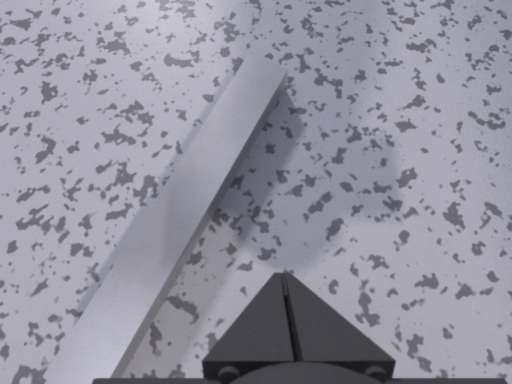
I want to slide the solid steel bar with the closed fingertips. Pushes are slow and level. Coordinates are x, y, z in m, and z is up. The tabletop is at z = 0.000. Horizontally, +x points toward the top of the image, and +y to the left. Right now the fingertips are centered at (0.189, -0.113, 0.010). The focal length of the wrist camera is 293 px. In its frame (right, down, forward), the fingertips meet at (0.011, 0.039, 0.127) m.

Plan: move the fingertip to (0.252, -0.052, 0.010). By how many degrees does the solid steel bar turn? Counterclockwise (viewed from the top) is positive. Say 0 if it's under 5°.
12

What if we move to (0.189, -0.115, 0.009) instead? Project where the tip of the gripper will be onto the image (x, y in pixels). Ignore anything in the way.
(285, 282)

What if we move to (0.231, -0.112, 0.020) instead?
(279, 182)

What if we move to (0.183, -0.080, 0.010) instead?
(204, 297)

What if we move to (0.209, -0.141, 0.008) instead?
(341, 237)
